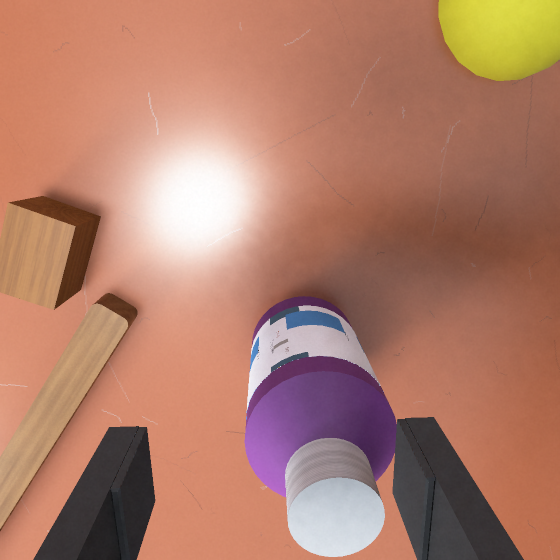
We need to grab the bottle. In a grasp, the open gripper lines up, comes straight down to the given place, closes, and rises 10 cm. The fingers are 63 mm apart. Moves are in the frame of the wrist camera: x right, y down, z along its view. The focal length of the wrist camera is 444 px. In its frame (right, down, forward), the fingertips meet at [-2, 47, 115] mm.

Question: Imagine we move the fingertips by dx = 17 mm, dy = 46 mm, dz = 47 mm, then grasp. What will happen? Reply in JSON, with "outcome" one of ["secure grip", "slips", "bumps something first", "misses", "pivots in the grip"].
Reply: {"outcome": "misses"}
